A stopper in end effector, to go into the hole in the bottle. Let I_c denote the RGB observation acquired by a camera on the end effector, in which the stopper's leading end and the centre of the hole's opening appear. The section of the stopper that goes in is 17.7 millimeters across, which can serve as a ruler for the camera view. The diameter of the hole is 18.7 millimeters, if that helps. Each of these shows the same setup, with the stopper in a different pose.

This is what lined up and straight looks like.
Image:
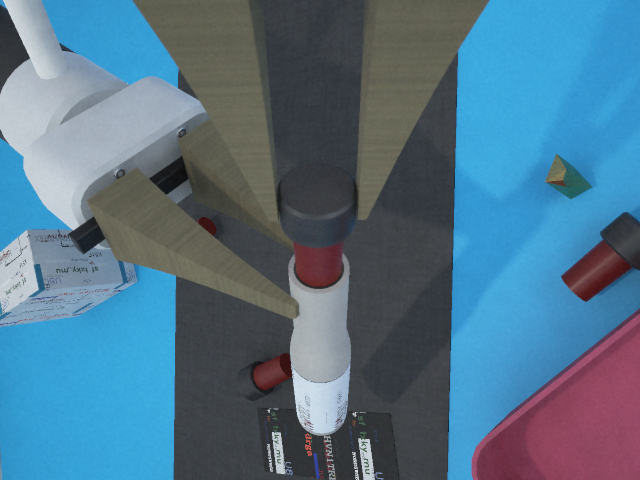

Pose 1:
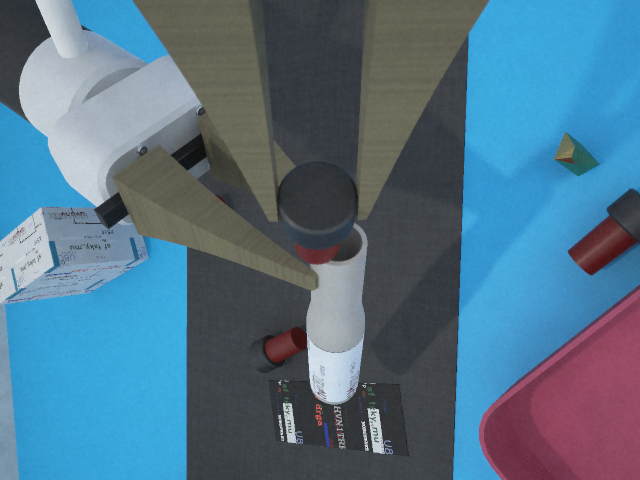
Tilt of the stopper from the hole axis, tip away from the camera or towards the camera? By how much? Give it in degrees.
Away, 16°
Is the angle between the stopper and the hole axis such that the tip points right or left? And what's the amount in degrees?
Left, 1°
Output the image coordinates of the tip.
[317, 243]
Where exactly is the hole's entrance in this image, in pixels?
[338, 241]

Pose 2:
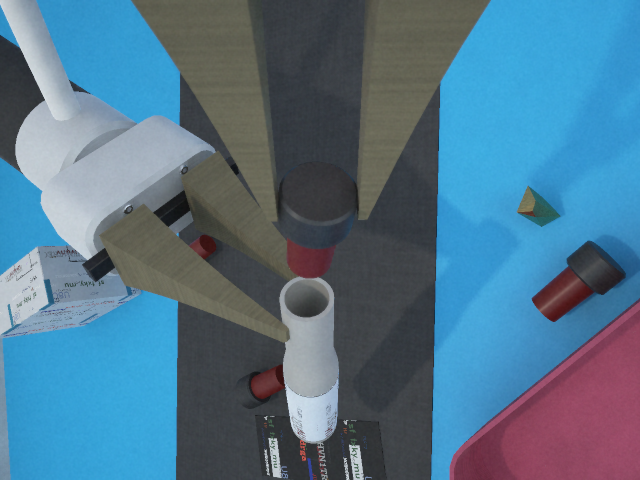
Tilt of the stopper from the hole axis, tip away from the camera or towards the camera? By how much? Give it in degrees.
Away, 7°
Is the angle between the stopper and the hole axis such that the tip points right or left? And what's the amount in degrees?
Left, 6°
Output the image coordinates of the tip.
[309, 258]
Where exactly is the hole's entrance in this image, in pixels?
[306, 297]

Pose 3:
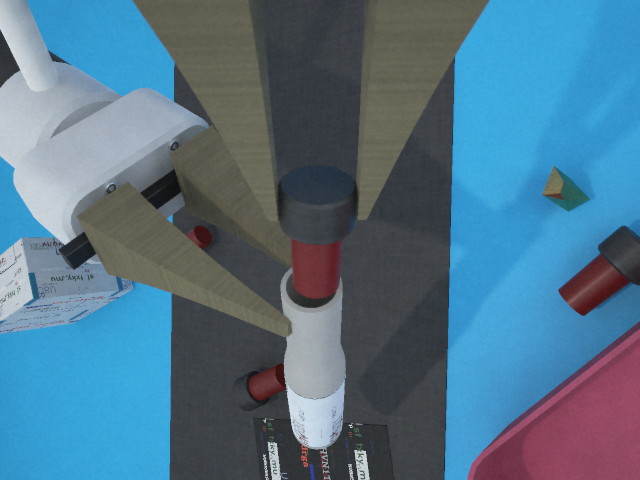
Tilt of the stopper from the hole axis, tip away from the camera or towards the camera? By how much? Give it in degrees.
Towards, 12°
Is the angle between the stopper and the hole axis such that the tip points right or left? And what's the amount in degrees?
Left, 2°
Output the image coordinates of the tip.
[316, 281]
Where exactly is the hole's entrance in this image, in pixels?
[311, 286]

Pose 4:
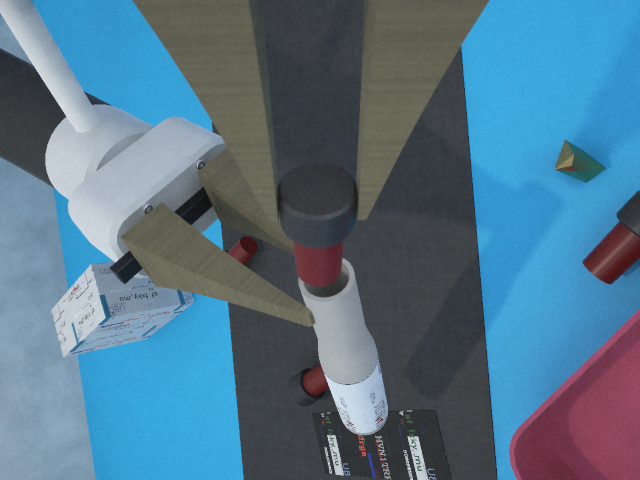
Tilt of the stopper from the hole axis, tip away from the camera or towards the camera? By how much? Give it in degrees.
Away, 3°
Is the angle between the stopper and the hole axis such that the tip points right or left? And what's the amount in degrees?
Left, 9°
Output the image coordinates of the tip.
[318, 267]
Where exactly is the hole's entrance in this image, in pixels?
[326, 277]

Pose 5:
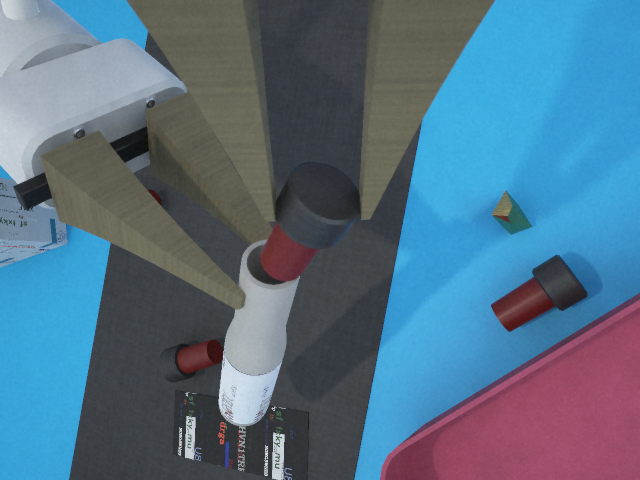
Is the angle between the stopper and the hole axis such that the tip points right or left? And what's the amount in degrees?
Left, 12°
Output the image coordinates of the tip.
[282, 261]
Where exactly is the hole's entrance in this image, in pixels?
[271, 263]

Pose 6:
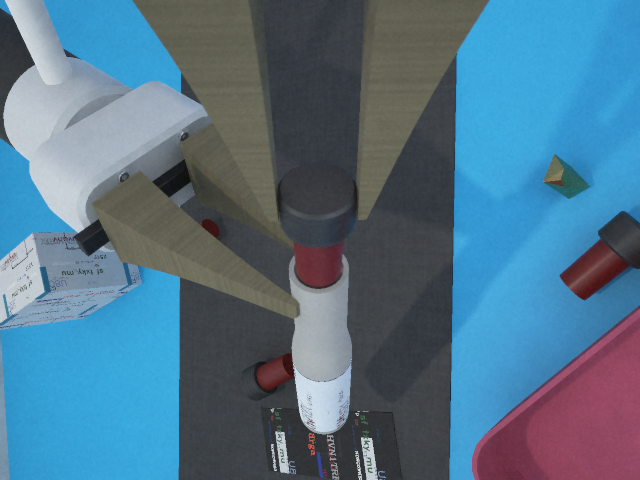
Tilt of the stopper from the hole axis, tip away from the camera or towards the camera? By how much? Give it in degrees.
0°
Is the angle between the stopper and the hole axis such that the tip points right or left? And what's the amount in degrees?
Left, 1°
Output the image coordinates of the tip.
[318, 267]
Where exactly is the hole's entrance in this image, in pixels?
[318, 268]

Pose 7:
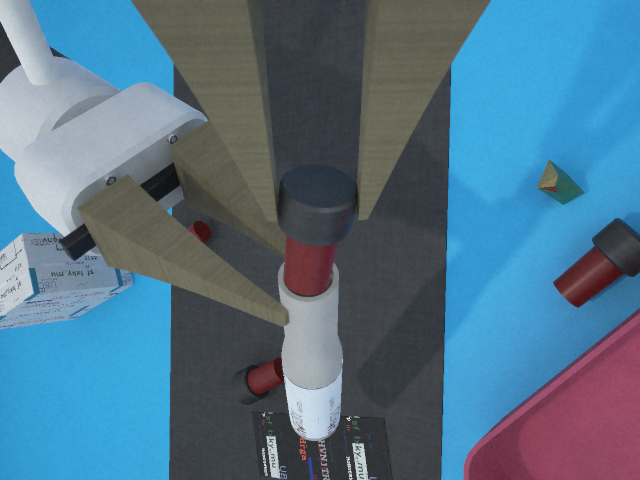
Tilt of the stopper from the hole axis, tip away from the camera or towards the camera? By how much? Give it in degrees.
Towards, 9°
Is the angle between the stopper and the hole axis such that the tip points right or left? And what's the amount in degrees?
Left, 8°
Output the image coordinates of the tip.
[306, 278]
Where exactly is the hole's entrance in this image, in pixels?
[308, 275]
